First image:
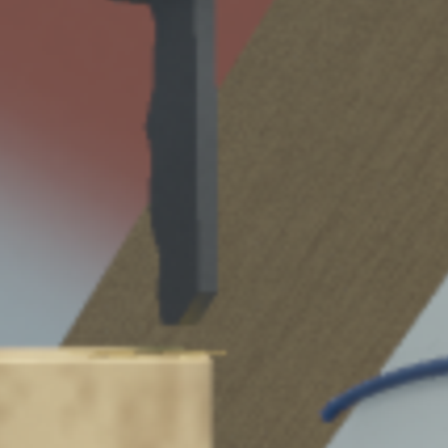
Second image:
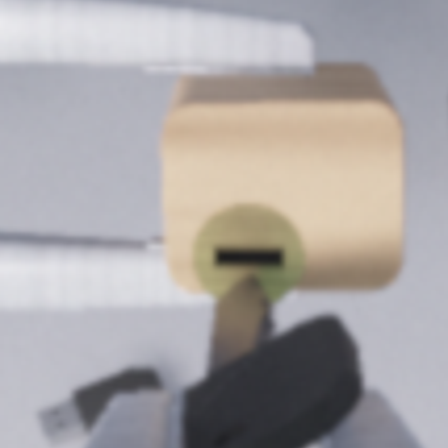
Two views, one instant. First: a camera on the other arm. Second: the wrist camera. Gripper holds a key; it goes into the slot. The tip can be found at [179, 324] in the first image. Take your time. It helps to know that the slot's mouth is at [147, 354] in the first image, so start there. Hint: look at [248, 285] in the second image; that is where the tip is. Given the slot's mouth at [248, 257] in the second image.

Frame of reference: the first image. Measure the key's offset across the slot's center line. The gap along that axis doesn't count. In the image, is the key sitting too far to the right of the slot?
Yes
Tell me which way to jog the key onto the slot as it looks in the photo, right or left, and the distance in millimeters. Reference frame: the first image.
Left, 3.0 millimeters
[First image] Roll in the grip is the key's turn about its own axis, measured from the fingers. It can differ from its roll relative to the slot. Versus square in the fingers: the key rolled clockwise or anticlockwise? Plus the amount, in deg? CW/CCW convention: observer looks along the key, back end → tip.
anticlockwise, 32°
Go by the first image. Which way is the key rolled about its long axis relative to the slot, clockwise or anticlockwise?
anticlockwise
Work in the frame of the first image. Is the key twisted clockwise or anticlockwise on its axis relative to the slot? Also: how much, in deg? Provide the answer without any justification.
anticlockwise, 31°
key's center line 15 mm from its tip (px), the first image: [178, 162]
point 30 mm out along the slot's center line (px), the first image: [145, 31]
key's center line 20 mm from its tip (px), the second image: [246, 336]
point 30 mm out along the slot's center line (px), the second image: [247, 334]
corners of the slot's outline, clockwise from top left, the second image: [212, 247], [284, 245], [284, 266], [213, 268]
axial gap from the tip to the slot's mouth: 2.7 mm
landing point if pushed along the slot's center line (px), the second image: [249, 278]
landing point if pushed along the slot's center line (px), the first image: [179, 353]
